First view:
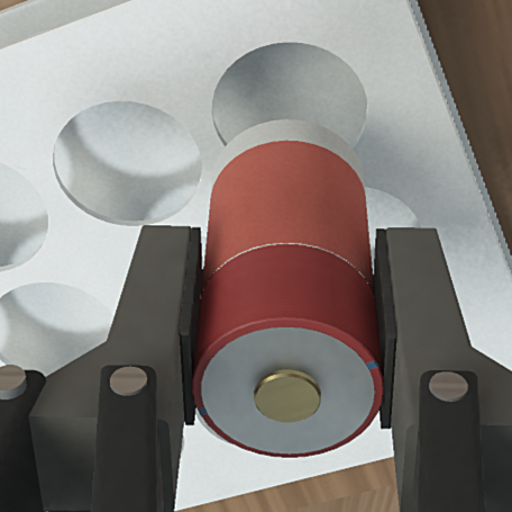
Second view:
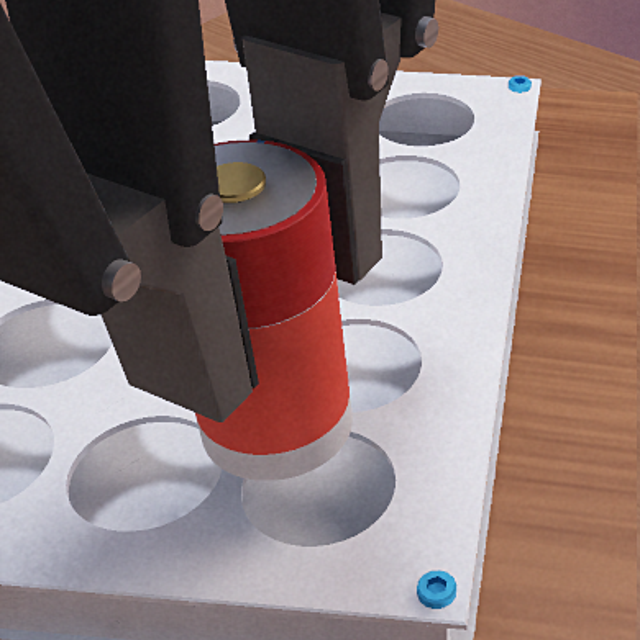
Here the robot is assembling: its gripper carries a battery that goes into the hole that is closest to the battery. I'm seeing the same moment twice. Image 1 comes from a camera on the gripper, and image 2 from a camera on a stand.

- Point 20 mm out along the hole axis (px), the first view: [289, 175]
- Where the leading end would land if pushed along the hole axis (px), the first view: [288, 146]
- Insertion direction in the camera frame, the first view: [0.05, -0.54, 0.84]
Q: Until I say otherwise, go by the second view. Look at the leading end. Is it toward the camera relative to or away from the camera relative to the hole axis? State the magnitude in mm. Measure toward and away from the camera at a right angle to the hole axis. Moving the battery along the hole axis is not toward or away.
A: Away, 5 mm
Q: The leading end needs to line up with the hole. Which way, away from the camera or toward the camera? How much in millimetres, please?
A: Toward, 5 mm
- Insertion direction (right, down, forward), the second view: [-0.01, 0.75, 0.66]
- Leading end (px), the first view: [288, 183]
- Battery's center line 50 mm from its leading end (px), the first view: [287, 392]
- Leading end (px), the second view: [277, 425]
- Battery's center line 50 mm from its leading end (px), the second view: [234, 186]
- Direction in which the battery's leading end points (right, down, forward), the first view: [0.05, -0.54, 0.84]
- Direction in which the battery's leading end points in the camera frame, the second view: [-0.01, 0.75, 0.66]
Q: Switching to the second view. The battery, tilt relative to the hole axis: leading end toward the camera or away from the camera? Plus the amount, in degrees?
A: 0 degrees
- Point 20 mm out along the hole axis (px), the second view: [307, 406]
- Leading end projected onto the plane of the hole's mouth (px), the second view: [285, 469]
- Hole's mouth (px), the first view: [289, 111]
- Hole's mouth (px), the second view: [318, 484]
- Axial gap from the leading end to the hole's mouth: 12 mm
